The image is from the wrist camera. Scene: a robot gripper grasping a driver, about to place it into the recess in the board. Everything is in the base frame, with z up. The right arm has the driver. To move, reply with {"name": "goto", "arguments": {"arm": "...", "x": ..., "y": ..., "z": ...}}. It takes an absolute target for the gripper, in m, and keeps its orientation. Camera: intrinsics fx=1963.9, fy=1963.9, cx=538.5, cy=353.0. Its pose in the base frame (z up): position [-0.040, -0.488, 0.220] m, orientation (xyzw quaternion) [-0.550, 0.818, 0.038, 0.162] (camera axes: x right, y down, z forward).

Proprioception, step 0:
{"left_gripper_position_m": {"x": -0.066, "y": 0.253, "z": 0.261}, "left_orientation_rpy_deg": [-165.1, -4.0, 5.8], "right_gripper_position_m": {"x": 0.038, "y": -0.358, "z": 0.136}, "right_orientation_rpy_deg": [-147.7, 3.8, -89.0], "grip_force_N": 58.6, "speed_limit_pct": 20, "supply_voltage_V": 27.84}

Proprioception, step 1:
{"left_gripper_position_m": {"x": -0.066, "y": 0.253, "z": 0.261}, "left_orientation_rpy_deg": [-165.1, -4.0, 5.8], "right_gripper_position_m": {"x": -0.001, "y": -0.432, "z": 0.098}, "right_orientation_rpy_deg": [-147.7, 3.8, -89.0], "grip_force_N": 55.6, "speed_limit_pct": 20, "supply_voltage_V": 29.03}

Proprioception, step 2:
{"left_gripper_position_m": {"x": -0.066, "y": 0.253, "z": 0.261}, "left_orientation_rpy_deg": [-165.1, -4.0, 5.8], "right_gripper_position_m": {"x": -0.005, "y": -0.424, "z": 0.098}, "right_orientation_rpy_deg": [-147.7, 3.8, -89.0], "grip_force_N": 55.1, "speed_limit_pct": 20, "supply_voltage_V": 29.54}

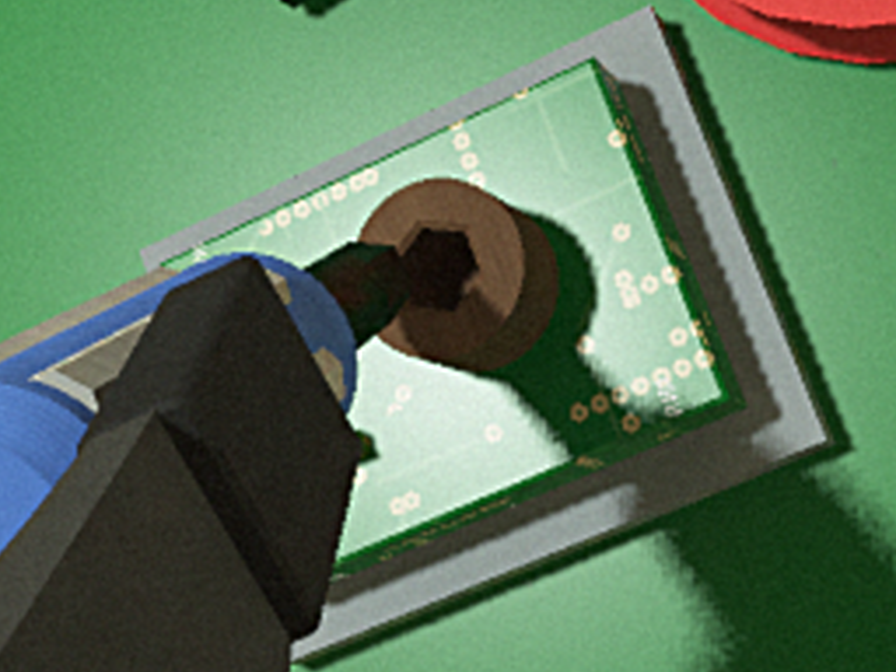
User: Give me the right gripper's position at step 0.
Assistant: {"x": 0.038, "y": -0.358, "z": 0.136}

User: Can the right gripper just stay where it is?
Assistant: {"name": "goto", "arguments": {"arm": "right", "x": -0.005, "y": -0.424, "z": 0.098}}
